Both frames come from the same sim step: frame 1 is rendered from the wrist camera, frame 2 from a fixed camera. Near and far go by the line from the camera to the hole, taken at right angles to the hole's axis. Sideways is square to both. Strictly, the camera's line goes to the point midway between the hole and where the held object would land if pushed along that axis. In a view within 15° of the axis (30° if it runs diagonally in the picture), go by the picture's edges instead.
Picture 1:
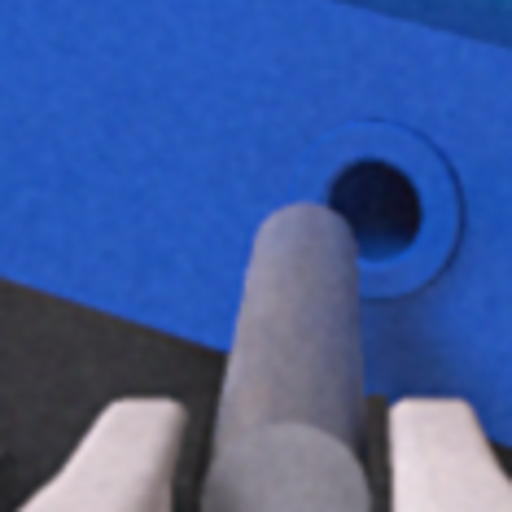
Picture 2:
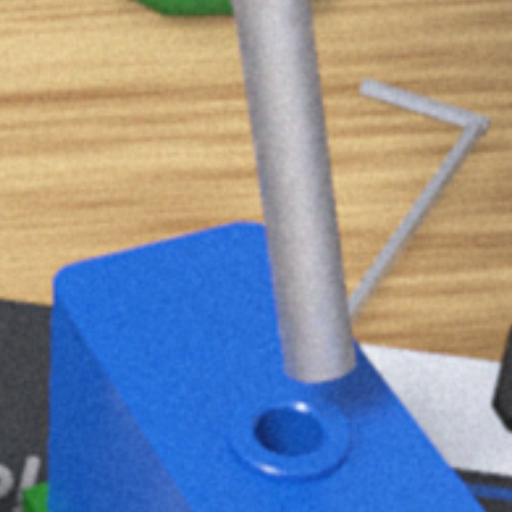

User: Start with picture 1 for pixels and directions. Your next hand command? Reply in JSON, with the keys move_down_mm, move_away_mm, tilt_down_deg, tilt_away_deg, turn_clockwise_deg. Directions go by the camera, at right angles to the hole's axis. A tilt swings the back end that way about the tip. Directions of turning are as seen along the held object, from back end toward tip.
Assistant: {"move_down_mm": -1.3, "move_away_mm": -2.8, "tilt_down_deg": -10, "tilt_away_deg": 19, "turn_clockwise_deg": 0}

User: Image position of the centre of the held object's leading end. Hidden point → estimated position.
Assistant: [305, 255]

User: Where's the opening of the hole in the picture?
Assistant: [372, 212]

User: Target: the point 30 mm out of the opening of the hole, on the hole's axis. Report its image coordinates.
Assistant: [250, 262]

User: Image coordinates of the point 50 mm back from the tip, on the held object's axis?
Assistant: [294, 391]

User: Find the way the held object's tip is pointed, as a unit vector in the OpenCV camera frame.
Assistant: [-0.03, -0.20, 0.98]

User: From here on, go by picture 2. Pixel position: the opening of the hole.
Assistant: [289, 428]

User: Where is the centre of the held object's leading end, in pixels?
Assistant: [320, 366]

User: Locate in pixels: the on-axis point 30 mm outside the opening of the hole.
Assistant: [311, 270]

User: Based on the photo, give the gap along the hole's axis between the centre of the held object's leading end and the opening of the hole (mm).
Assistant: 12.8 mm

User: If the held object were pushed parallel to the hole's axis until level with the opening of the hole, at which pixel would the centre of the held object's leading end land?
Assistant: [310, 430]

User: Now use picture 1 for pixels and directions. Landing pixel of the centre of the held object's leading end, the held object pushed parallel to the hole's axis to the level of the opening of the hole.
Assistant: [353, 234]

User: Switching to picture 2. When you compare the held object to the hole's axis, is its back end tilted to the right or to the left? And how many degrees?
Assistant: left, 14.6°

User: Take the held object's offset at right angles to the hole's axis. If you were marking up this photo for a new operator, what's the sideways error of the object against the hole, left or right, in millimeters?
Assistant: Right, 3.1 mm

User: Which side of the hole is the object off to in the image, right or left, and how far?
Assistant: Right, 3.1 mm
